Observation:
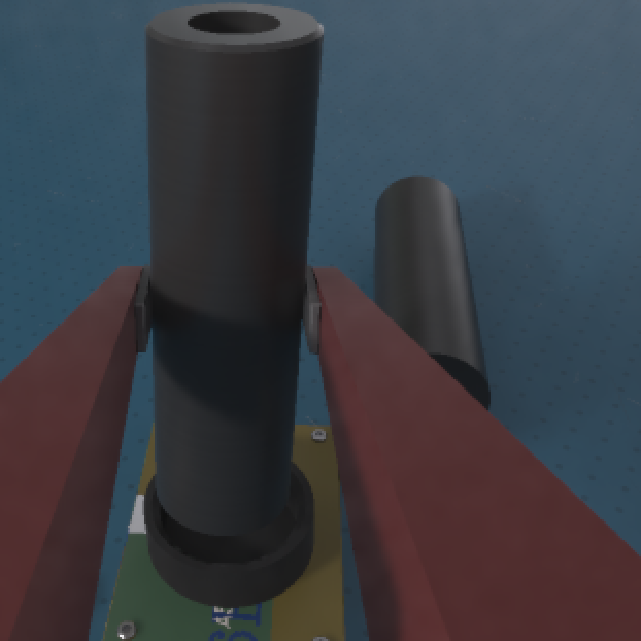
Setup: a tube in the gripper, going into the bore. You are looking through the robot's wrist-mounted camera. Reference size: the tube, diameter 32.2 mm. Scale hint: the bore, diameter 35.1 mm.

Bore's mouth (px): (227, 500)
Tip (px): (222, 483)
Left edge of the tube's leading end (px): (155, 483)
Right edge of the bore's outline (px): (297, 497)
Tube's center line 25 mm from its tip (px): (224, 401)
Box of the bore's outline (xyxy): [159, 451, 297, 558]
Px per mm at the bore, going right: 3.9

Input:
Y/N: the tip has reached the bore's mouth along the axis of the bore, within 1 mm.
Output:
No
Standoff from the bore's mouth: 12.0 mm
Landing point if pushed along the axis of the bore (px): (224, 518)

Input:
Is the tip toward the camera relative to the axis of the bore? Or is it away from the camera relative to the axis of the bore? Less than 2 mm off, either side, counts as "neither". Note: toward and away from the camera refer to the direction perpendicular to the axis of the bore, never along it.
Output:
Toward

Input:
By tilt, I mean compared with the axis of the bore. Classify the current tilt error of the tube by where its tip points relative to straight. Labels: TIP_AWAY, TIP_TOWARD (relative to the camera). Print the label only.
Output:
TIP_TOWARD

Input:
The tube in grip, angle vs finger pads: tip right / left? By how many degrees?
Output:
1 degree left

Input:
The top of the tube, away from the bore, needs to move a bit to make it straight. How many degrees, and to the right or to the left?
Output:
4° to the left

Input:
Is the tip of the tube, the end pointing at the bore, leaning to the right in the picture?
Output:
No
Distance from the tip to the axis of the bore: 5.8 mm
